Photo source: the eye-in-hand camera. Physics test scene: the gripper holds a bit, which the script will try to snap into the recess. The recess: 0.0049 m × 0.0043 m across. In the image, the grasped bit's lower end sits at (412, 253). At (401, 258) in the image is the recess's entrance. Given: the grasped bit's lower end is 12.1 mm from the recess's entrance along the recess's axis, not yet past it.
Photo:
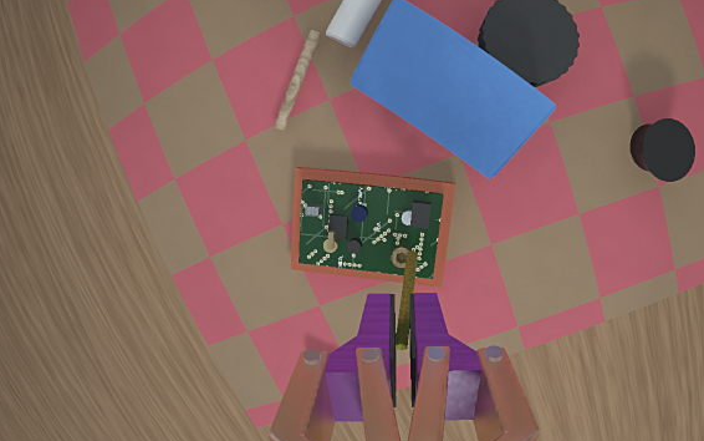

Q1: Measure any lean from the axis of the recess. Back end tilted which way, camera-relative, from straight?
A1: Away from the camera.
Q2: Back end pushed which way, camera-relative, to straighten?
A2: Toward the camera.
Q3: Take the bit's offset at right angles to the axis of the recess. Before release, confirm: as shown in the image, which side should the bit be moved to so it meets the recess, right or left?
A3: Left
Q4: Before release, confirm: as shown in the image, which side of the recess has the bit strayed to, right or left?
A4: Right
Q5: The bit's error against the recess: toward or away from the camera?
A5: Toward
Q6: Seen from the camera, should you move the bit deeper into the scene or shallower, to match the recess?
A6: Deeper
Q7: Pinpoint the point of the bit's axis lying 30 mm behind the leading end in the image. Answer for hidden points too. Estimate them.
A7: (404, 322)
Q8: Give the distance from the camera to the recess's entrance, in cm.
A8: 17.8 cm
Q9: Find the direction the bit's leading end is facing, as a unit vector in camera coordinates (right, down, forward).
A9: [0.12, -0.78, 0.61]
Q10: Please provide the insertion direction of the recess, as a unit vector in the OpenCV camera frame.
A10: [0.09, -0.34, 0.94]
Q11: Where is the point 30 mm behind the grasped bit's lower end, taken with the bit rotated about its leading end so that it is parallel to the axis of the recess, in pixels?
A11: (408, 280)
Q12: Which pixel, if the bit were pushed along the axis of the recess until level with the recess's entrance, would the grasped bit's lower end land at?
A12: (413, 245)
